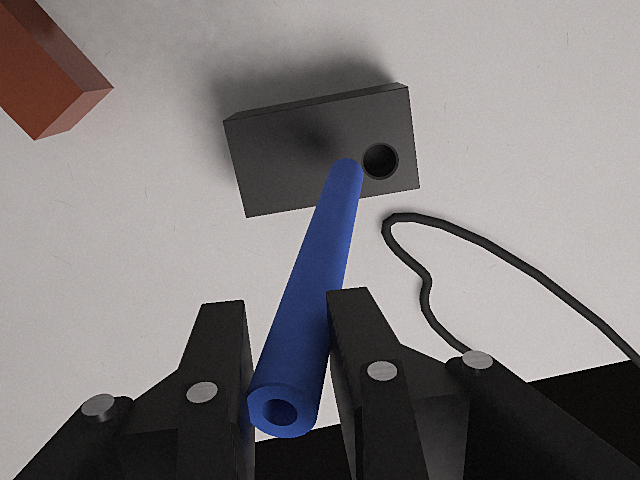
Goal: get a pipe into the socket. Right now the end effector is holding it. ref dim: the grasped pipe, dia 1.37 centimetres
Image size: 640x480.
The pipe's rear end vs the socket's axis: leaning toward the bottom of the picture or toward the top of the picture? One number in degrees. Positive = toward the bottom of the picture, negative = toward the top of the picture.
7

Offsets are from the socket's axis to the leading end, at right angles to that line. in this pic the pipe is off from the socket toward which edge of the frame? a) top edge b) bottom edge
b

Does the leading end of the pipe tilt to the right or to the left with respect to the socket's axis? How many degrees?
Right, 7°

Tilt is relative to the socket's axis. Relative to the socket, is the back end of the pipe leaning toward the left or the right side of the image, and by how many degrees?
Toward the left side, 7 degrees
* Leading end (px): (346, 174)
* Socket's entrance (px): (379, 161)
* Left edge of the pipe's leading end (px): (329, 173)
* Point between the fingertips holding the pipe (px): (289, 339)
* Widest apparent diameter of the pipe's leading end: 34 px
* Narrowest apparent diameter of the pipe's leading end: 32 px
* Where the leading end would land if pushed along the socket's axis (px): (344, 165)
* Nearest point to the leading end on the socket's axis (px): (384, 170)
